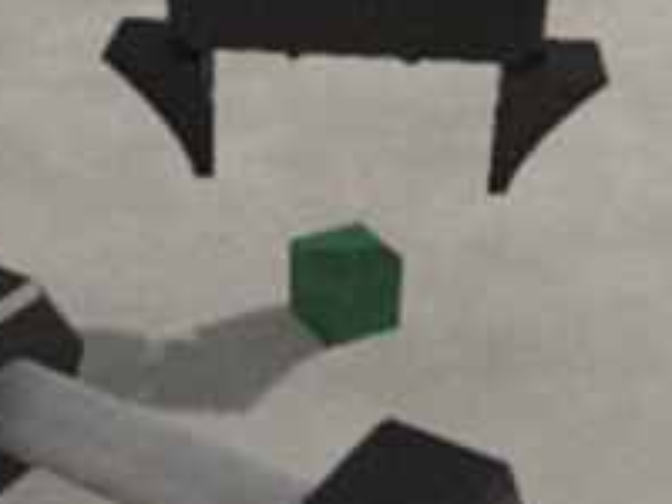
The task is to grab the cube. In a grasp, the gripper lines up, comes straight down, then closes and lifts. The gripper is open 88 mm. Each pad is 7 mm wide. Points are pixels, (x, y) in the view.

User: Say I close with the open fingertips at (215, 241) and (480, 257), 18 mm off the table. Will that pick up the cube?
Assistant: No
